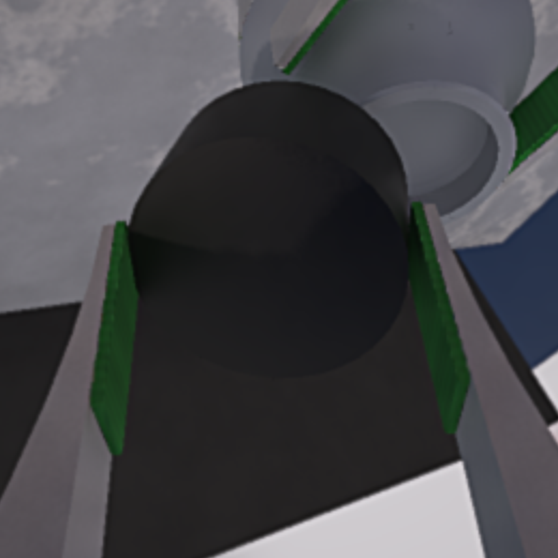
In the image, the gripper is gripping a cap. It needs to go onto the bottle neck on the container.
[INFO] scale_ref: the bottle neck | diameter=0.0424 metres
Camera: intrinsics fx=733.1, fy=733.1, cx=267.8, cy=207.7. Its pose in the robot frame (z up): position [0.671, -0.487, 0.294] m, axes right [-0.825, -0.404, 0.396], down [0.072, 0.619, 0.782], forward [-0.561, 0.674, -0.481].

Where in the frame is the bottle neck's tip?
(414, 166)

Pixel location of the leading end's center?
(285, 195)

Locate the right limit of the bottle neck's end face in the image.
(513, 148)

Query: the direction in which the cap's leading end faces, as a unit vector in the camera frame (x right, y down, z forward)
[0.16, -0.48, 0.86]

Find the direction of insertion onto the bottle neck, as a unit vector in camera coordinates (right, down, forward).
[-0.04, -0.70, 0.71]

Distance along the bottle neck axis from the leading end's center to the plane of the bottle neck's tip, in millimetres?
8.2 mm

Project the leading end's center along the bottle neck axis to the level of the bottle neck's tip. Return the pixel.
(283, 168)

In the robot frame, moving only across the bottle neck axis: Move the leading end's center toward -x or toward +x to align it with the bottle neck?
-x

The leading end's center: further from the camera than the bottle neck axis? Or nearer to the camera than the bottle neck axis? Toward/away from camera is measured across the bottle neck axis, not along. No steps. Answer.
nearer

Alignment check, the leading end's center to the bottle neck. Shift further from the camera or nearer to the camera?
further

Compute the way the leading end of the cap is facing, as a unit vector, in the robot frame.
[-0.65, 0.22, -0.73]

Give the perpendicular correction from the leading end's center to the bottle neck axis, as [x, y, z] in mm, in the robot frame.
[-23.6, -10.4, 10.0]

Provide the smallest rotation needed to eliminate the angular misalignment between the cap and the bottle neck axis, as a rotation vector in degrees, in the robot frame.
[-9, -17, 3]

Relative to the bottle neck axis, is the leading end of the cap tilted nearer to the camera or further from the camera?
further

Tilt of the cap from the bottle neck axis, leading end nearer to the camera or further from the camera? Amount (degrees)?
further, 18 degrees
